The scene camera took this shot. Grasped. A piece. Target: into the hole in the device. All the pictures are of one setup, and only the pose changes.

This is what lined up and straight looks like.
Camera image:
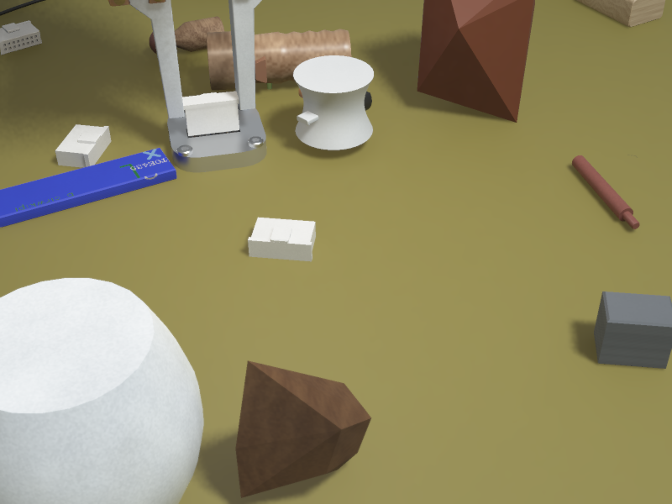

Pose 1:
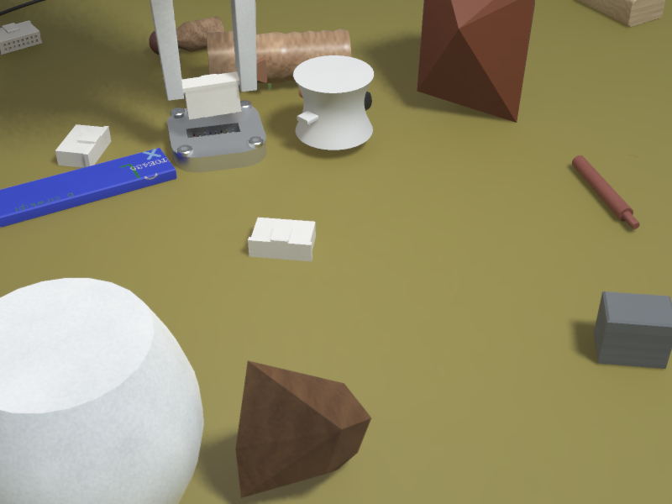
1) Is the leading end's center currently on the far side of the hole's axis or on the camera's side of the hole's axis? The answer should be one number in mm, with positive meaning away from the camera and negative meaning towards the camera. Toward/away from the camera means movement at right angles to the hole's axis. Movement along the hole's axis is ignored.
-5
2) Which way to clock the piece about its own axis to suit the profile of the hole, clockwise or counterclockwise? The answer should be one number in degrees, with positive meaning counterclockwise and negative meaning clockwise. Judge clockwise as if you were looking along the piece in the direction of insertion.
-1
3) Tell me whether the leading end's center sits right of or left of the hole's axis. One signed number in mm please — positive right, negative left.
1
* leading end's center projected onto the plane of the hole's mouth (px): (216, 135)

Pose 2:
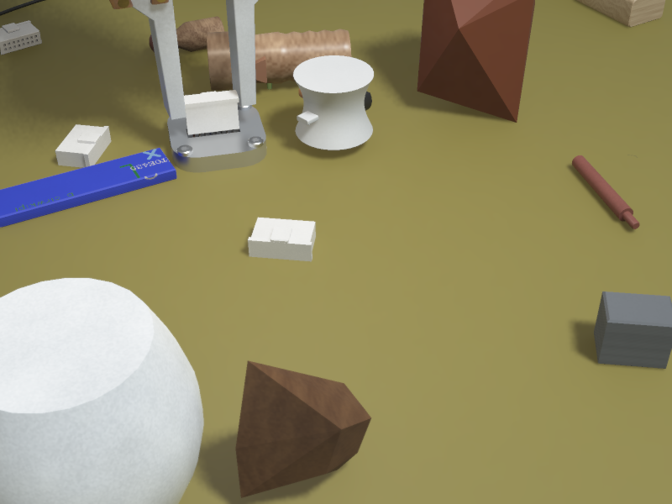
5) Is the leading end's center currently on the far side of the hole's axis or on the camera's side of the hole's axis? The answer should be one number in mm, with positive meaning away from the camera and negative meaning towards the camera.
0
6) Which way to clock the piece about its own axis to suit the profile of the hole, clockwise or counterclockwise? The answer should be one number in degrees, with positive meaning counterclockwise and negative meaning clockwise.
0
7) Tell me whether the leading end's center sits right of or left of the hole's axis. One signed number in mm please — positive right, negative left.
0
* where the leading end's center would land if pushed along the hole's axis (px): (213, 129)

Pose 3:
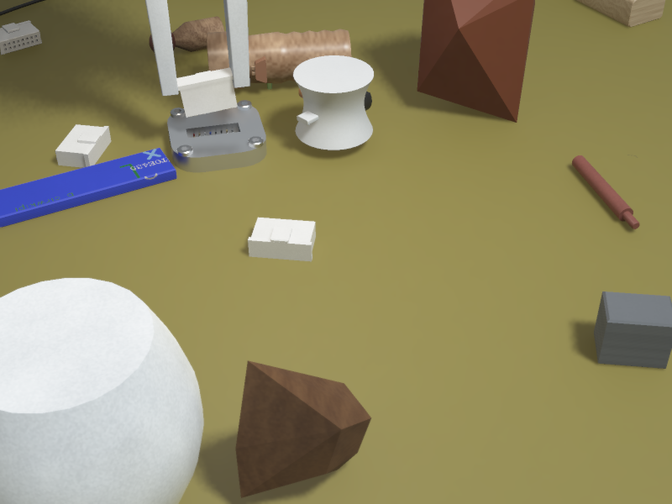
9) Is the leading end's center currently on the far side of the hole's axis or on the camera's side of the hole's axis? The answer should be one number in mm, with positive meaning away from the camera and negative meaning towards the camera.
0
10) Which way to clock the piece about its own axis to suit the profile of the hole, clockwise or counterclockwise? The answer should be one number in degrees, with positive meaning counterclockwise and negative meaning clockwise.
0
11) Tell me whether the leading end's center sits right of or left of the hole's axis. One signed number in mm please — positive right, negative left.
0
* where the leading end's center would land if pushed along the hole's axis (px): (213, 130)

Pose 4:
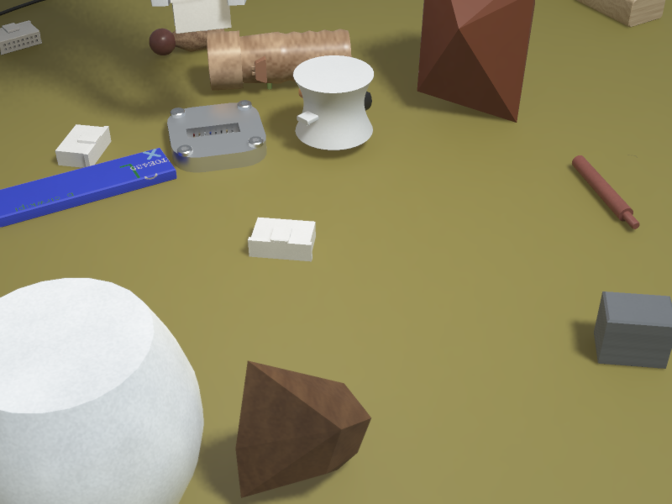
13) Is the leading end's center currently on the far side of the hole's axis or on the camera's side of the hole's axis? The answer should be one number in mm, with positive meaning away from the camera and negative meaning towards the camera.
0
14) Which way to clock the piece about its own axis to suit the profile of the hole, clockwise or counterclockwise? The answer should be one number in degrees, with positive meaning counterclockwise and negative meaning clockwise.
0
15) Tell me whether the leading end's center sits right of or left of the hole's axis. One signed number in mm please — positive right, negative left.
0
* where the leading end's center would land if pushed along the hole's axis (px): (213, 130)

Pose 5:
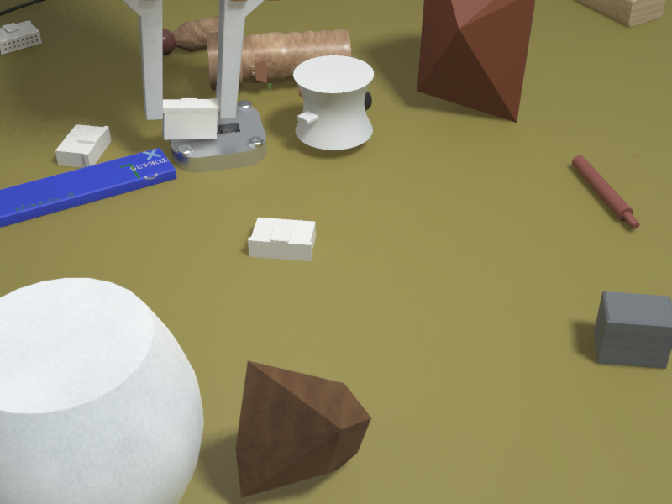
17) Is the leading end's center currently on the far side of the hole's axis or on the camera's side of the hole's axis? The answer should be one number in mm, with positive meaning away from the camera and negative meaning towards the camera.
-7
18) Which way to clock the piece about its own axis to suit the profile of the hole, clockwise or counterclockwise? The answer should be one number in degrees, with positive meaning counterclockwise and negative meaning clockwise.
-1
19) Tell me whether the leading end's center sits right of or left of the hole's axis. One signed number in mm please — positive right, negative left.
-11
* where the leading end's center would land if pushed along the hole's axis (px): (190, 140)

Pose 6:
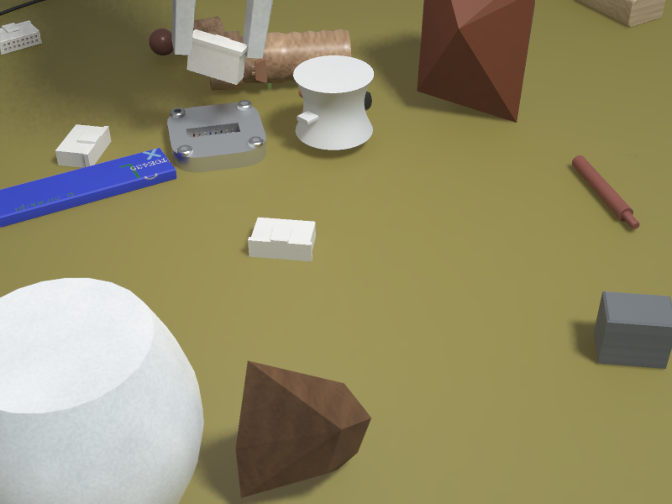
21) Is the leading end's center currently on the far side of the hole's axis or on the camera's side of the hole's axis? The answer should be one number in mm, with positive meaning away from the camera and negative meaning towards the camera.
-4
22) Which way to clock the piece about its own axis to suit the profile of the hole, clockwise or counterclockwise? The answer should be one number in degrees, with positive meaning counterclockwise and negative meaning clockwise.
31
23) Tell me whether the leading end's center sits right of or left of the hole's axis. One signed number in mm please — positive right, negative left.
3
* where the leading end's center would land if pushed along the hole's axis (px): (220, 134)

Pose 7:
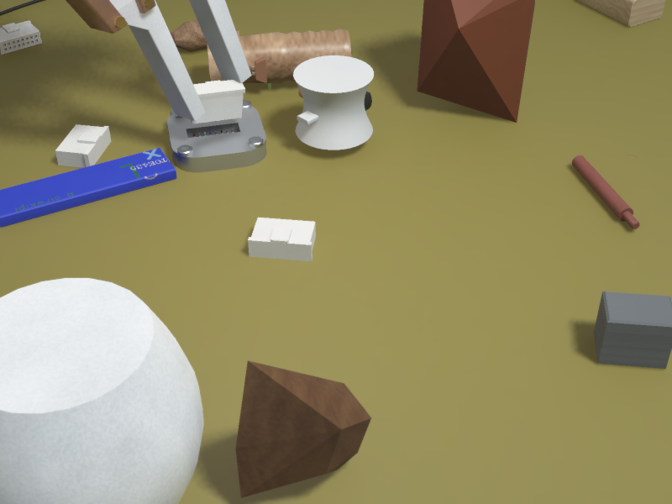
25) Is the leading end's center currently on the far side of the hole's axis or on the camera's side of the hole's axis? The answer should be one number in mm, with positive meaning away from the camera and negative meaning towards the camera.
3
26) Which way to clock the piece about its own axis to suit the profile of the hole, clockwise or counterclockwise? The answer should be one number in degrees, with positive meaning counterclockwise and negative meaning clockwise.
-10
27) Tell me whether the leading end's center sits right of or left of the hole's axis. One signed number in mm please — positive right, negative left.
1
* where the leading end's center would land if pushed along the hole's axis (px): (215, 127)
